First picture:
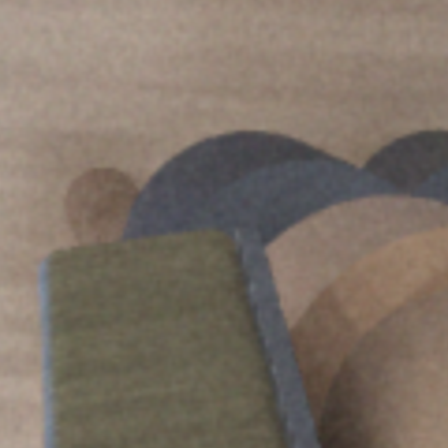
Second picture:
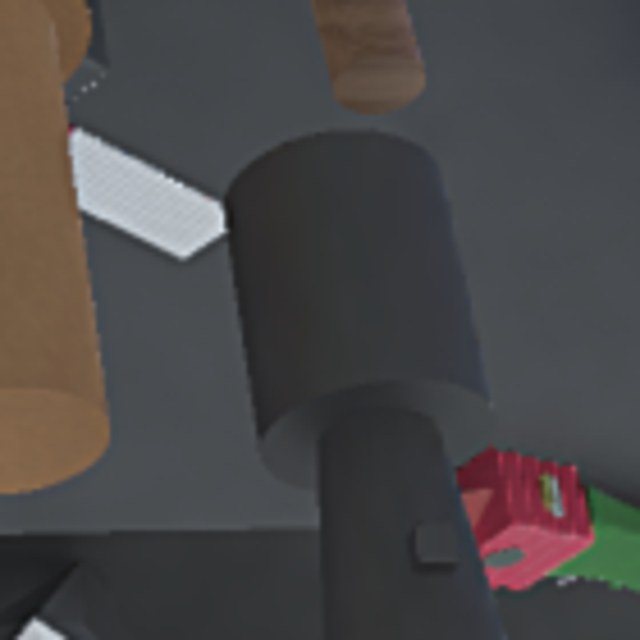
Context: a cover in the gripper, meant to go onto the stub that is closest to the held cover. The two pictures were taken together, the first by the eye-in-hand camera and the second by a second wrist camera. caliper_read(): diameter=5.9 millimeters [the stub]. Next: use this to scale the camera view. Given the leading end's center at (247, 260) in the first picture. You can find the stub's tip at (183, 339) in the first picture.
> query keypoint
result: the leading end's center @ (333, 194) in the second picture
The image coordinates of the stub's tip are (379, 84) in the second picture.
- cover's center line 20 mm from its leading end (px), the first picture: (313, 313)
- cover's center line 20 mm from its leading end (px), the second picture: (383, 465)
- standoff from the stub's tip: 0.5 cm
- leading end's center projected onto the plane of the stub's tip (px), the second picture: (319, 137)
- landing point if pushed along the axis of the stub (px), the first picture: (235, 246)
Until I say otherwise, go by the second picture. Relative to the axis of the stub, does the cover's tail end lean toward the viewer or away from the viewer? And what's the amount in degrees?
away, 2 degrees
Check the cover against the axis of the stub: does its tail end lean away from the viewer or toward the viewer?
away
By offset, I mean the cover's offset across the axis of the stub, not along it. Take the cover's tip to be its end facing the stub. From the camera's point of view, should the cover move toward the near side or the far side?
Toward the near side.
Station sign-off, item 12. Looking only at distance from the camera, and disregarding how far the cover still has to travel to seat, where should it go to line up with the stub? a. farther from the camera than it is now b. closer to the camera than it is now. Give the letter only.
b
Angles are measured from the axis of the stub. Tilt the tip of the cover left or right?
Left
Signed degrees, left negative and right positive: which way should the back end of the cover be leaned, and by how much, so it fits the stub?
+2°
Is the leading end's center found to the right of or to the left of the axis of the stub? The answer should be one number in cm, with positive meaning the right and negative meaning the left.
-0.5
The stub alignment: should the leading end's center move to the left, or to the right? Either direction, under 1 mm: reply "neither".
right
